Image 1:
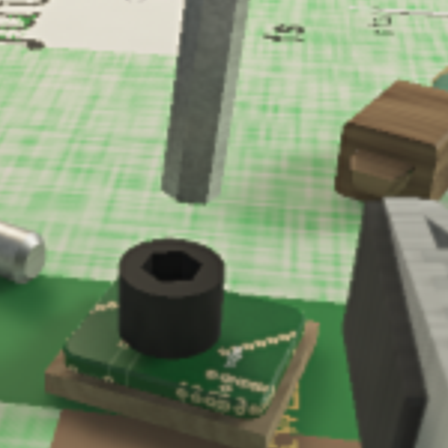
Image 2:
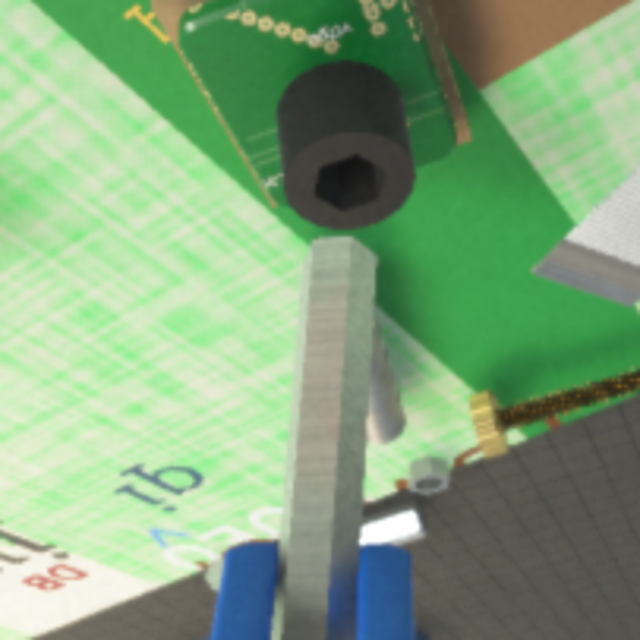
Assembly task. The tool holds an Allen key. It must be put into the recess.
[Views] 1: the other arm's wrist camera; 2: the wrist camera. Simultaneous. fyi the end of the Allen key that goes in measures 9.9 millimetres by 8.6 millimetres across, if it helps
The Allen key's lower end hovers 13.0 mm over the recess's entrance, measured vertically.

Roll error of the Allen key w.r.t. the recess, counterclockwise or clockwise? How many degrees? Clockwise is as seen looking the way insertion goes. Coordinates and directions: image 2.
8° clockwise
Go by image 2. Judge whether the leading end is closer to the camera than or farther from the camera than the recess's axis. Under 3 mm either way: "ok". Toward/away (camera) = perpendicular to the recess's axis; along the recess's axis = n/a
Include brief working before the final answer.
Image 2: leading end at (339, 255), recess at (349, 183)
Image 1: leading end at (189, 195), recess at (172, 266)
Let g be the gap along the axis, d the offset away from image 2's camera, and s the offset to the right in image 2
s ≈ -2.6 mm
In image 2 it looks 8.6 mm out along the axis: 0.73 g + 0.69 d + 0.01 s = 8.6
In image 1 it looks 2.4 mm across the axis (right is positive): -0.83 d - 0.56 s = 2.4
Solving: g = 12.9 mm, d = -1.1 mm
Answer: ok
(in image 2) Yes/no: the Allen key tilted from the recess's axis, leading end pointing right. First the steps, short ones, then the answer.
Leading end at (339, 255)
50 mm back along its center line: (315, 612)
If it were straight, that would be at (384, 608)
The difference has a component of 69.3 px left
At about 8.86 px/mm, that's 69.3 / 8.86 = 7.8 mm
Its back end leans asin(7.8 / 50) = 9° that way, so its leading end points right
Answer: Yes
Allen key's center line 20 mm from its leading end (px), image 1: (206, 76)
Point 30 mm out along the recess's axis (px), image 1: (179, 102)
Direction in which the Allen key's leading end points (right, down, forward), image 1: [-0.10, 0.90, 0.43]
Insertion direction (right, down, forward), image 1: [-0.01, 0.84, 0.55]
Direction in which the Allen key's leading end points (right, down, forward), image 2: [0.05, -0.92, 0.39]
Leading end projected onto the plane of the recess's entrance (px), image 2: (330, 180)
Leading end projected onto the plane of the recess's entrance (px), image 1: (186, 261)
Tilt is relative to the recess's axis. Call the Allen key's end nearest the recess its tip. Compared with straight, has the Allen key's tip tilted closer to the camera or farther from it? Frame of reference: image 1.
Closer to the camera.
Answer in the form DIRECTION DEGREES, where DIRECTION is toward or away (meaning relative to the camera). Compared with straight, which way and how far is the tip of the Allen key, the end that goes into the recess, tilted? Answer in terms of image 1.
toward 8
